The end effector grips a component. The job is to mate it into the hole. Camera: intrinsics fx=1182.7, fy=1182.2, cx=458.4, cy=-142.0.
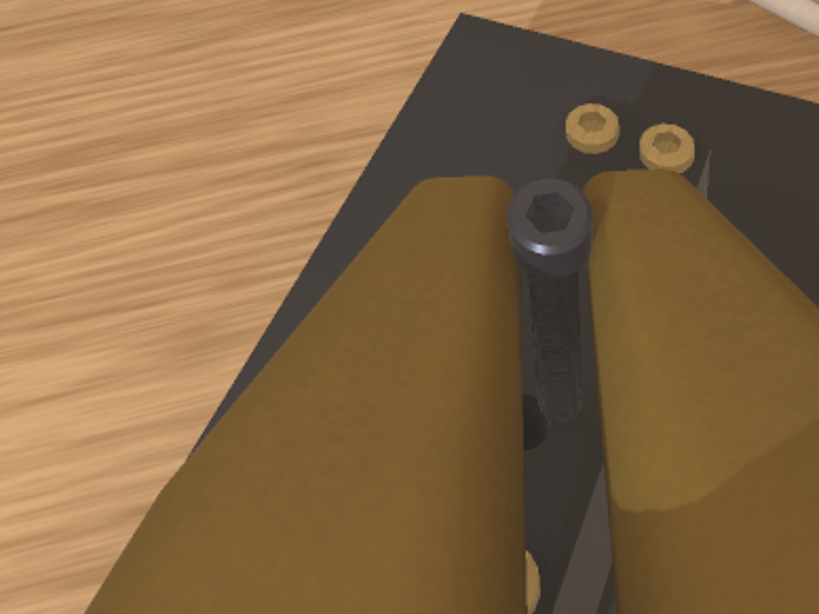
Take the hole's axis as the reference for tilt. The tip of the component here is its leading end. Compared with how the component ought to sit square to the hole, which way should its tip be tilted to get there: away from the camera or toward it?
Toward it
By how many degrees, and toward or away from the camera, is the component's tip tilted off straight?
5 degrees, away from the camera.
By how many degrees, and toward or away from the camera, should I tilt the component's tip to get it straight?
5 degrees, toward the camera.
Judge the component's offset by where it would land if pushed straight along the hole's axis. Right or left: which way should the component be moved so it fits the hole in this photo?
left
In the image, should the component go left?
Yes
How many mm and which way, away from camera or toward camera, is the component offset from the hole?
1 mm away from the camera.
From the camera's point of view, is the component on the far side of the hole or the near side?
The far side
